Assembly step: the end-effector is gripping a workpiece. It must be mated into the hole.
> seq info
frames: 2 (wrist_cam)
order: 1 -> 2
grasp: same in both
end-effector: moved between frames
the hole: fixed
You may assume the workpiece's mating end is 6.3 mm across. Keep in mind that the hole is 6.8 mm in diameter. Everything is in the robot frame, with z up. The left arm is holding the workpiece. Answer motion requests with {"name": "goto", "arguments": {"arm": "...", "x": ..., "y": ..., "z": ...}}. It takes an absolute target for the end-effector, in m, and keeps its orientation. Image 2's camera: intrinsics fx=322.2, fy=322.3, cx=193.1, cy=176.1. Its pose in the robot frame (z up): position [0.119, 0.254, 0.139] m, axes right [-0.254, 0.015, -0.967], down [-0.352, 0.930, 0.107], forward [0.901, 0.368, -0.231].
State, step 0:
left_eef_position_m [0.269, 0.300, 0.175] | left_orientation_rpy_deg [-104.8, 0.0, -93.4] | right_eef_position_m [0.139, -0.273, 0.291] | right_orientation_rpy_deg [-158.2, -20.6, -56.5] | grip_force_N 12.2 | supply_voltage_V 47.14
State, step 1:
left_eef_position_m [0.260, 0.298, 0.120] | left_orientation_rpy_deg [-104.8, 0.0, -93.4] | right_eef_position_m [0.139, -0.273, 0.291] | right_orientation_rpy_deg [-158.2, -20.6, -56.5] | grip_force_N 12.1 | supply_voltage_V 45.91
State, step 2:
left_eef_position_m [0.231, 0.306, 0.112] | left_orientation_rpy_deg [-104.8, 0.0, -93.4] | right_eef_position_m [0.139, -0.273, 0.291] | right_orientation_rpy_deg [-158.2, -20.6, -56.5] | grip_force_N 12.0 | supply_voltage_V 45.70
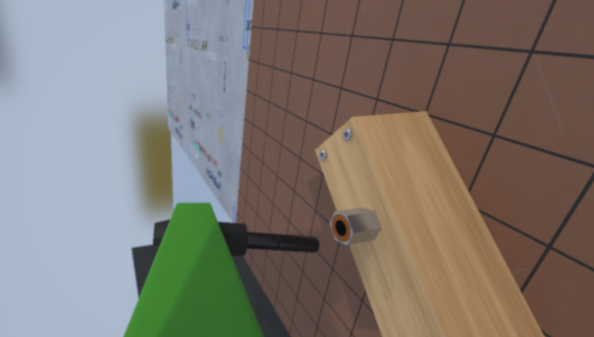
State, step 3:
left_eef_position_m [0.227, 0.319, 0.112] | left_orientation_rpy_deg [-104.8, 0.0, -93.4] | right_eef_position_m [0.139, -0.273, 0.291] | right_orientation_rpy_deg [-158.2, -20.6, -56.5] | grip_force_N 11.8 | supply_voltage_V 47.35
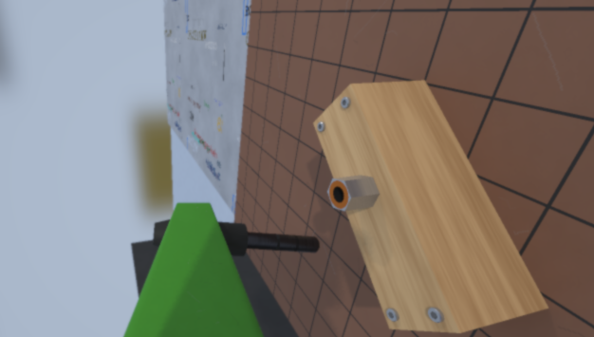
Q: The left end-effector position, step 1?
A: [0.260, 0.298, 0.120]

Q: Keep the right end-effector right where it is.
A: {"name": "goto", "arguments": {"arm": "right", "x": 0.139, "y": -0.273, "z": 0.291}}
